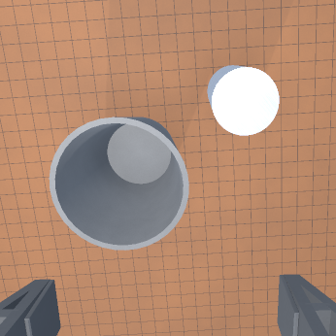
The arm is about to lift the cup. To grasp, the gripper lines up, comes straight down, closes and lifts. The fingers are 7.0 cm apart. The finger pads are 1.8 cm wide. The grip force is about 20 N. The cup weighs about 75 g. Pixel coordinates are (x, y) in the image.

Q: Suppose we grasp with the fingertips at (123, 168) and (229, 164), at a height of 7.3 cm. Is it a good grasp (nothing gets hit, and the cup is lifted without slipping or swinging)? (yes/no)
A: yes
